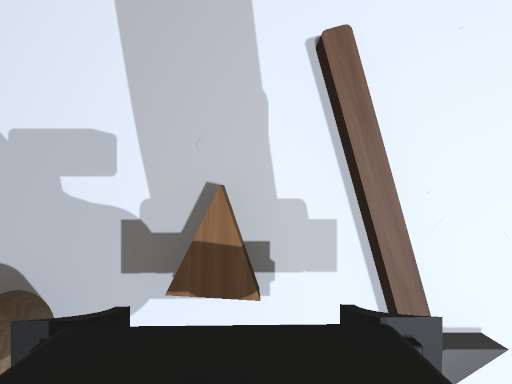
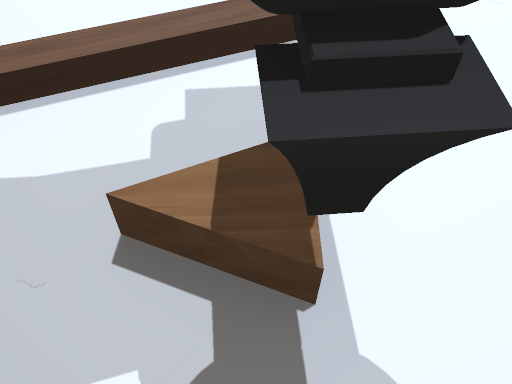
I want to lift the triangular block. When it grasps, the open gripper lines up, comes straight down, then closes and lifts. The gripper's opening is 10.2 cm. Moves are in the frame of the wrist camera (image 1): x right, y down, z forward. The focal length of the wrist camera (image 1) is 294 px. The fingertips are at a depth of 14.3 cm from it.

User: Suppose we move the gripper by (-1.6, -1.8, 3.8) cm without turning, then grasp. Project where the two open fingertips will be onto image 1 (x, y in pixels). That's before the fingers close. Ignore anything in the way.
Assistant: (130, 262) and (296, 261)

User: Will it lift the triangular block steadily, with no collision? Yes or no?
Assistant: No

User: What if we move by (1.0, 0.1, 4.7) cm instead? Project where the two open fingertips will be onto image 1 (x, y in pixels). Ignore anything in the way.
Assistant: (176, 289) and (334, 288)

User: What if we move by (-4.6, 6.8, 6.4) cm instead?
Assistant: (103, 377) and (249, 375)

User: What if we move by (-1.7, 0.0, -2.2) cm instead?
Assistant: (64, 342) and (313, 340)

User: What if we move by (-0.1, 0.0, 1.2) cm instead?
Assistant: (138, 308) and (331, 307)
